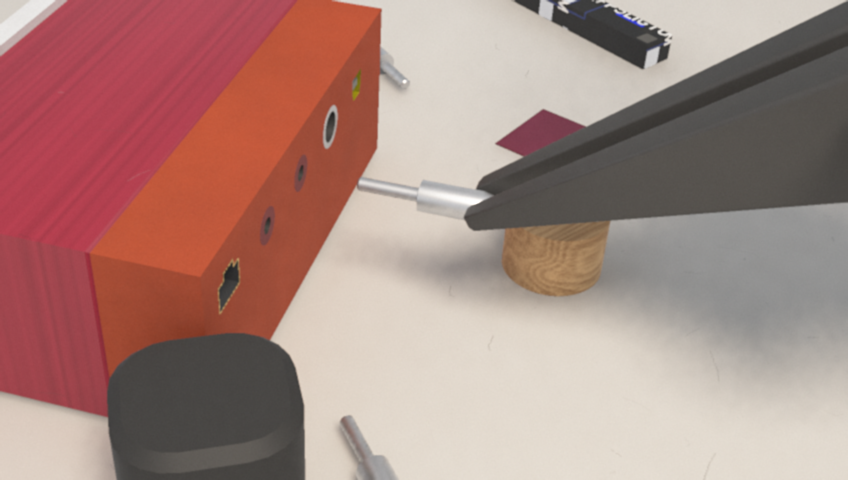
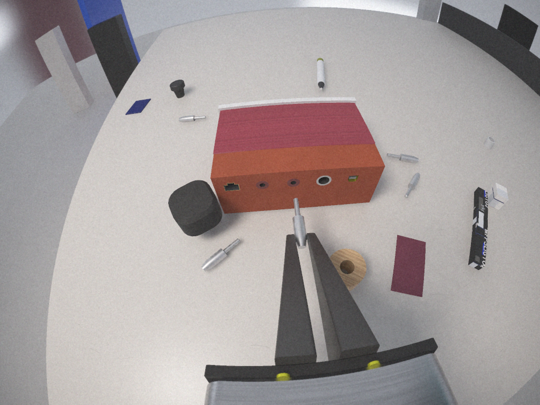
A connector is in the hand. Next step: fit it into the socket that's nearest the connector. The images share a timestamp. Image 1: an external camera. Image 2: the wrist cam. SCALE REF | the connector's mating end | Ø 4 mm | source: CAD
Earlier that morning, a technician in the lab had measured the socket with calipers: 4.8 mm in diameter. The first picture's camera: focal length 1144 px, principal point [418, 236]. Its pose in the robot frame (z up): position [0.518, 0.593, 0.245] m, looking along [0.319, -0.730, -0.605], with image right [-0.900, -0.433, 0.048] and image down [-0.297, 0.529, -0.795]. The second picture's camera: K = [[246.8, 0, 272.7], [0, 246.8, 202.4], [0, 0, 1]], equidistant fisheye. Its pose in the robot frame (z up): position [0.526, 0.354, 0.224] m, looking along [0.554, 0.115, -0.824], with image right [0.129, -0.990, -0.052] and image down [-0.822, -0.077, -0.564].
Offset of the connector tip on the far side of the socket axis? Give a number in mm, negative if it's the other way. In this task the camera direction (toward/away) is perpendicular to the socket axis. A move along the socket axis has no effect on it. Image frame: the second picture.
-0.4
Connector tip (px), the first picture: [358, 183]
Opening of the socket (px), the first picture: [300, 173]
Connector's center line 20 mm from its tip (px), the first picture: [427, 196]
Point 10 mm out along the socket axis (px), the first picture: [334, 179]
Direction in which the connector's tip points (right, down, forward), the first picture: [-0.96, -0.19, 0.18]
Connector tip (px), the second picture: [295, 198]
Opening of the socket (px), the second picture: [293, 182]
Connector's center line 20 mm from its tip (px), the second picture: [298, 220]
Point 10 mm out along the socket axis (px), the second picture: [294, 192]
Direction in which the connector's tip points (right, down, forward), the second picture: [-0.06, -0.82, 0.57]
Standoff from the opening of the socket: 17.0 mm
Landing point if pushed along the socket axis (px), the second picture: [293, 182]
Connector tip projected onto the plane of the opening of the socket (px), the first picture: [300, 172]
